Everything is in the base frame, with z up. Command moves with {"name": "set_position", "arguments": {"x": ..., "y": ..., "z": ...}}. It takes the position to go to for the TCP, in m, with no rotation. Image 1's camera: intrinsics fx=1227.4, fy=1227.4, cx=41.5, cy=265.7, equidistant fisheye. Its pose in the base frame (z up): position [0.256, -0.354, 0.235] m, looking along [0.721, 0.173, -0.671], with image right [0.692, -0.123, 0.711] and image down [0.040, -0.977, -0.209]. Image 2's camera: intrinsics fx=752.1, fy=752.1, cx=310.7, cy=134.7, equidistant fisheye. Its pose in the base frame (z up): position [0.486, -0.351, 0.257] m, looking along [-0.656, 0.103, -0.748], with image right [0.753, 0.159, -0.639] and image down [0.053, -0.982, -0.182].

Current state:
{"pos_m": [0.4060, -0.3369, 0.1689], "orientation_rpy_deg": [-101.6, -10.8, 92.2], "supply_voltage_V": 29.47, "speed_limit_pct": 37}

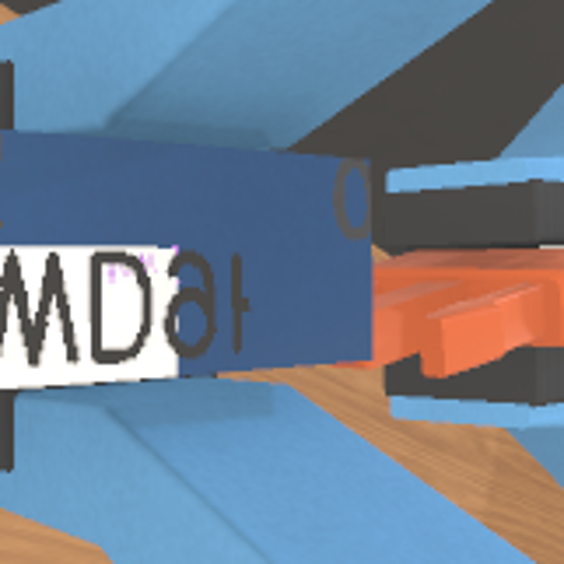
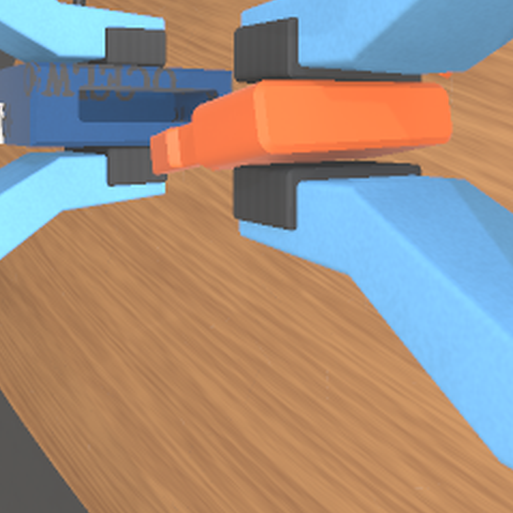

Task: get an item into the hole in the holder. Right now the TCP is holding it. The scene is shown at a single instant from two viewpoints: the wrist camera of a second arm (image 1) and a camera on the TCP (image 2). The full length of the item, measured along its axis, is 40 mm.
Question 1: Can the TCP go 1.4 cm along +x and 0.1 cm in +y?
{"name": "set_position", "arguments": {"x": 0.4200, "y": -0.3359, "z": 0.1689}}
